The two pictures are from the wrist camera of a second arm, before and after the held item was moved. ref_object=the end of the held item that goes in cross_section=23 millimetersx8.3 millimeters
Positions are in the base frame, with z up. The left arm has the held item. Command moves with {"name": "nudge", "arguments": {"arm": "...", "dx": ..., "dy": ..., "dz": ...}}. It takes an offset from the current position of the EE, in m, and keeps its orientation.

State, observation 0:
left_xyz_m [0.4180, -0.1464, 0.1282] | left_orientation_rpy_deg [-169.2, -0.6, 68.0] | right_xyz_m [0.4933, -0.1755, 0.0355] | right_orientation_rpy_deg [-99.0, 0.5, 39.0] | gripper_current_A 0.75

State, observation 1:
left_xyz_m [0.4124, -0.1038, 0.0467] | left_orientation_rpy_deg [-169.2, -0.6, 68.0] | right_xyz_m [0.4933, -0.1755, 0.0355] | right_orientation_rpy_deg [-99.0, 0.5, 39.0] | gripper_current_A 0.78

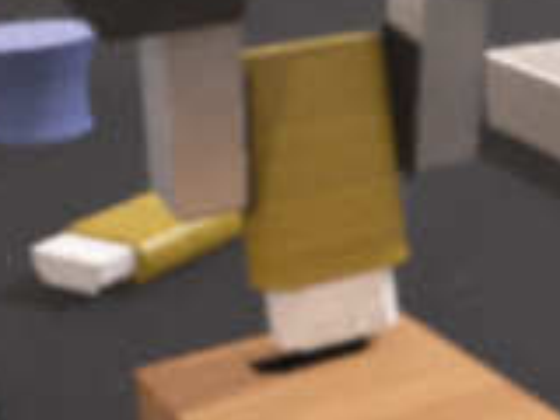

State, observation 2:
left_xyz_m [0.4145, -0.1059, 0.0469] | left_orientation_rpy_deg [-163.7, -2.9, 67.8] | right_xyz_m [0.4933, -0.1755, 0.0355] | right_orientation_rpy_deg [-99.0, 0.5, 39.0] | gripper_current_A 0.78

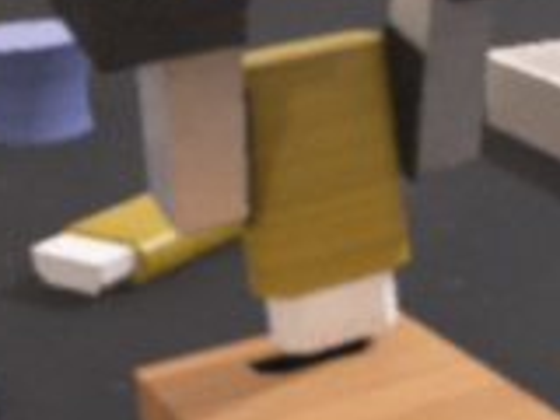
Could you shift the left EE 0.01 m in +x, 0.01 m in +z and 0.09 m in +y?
{"name": "nudge", "arguments": {"arm": "left", "dx": 0.0100, "dy": 0.0900, "dz": 0.0100}}
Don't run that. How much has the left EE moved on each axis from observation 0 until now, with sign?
[-0.0035, 0.0405, -0.0813]
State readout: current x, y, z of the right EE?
[0.4933, -0.1755, 0.0355]
